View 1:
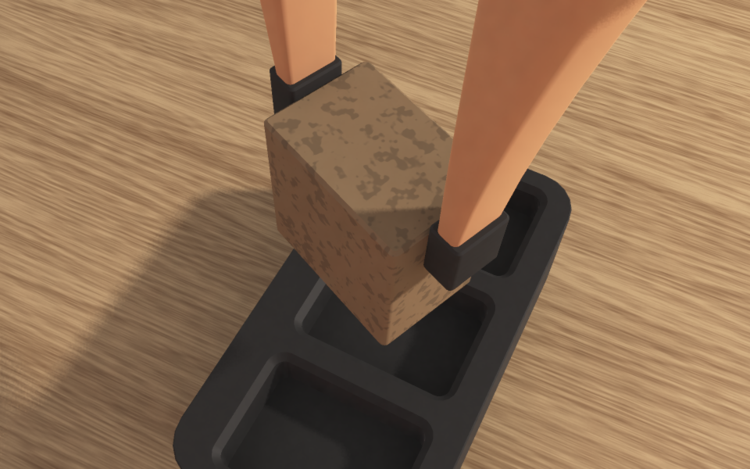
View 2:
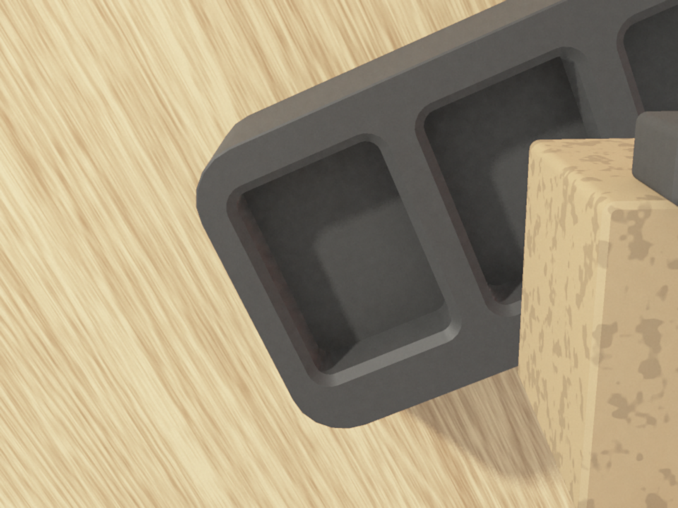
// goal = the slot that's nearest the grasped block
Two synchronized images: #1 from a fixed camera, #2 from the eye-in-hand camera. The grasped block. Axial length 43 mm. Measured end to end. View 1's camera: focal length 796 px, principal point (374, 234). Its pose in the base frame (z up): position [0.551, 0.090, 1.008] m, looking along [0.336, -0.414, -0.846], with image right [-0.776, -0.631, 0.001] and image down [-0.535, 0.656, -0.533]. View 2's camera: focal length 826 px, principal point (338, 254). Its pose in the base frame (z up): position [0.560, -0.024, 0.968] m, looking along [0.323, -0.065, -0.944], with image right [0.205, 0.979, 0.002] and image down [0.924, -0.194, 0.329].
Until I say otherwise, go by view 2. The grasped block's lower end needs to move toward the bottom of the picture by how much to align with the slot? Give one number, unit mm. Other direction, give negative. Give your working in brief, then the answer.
Leading end at (608, 263), slot at (534, 189)
Gap along the axis ≈ 33.7 mm
Pushed straight in, it lands at (558, 208)
Its miss has a component of 19.0 px toward the bottom of the picture
Scale that way ≈ 4.67 px/mm
Offset = 19.0 / 4.67 = 4.1 mm
Answer: -4.1
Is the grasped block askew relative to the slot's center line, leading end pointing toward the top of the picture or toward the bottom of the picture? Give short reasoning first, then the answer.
Leading end at (608, 263)
30 mm back along its center line: (672, 332)
If it were straight, that would be at (677, 338)
The difference has a component of 6.1 px toward the top of the picture
At about 6.81 px/mm, that's 6.1 / 6.81 = 0.9 mm
Its rear end leans asin(0.9 / 30) = 2° that way, so its leading end points toward the bottom of the picture
Answer: down
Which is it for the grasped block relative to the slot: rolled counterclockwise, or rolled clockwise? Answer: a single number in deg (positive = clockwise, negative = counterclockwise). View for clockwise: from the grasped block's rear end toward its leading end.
23
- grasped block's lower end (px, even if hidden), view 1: (372, 254)
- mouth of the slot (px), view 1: (395, 314)
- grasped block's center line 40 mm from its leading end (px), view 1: (378, 157)
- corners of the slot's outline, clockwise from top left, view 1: (350, 239), (492, 302), (445, 397), (296, 326)
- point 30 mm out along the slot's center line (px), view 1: (398, 261)
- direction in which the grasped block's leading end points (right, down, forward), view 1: [-0.04, 0.52, 0.85]
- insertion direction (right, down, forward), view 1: [0.00, 0.53, 0.85]
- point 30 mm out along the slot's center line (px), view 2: (574, 233)
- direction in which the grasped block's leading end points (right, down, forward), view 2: [0.02, -0.30, 0.95]
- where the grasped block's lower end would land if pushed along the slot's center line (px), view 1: (372, 314)
